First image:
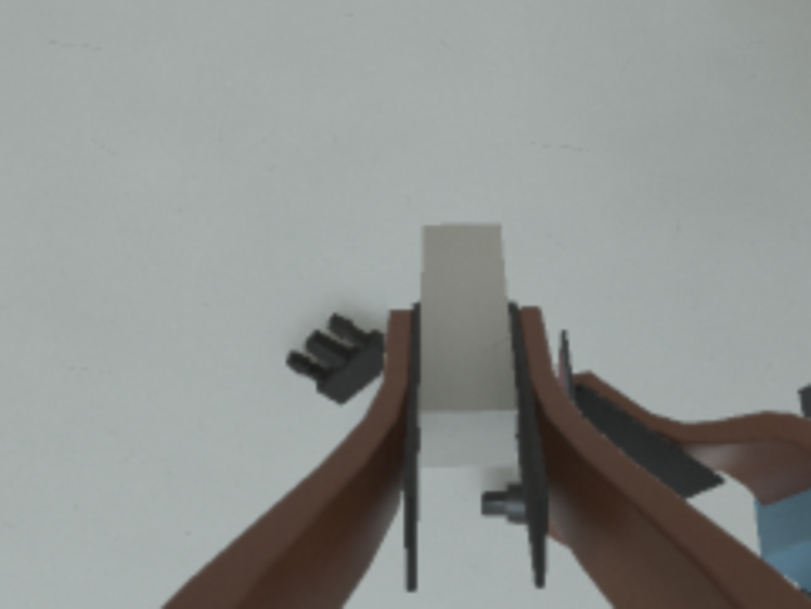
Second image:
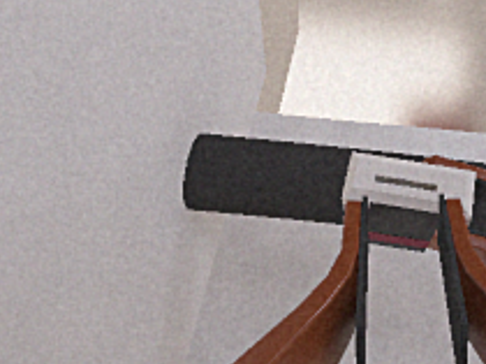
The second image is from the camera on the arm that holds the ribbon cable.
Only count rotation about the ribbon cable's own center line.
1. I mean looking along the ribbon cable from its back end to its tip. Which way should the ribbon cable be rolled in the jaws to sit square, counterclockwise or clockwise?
Counterclockwise
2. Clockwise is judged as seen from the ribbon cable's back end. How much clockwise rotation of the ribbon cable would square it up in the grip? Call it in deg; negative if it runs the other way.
-9
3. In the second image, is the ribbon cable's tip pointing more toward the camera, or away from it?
Away
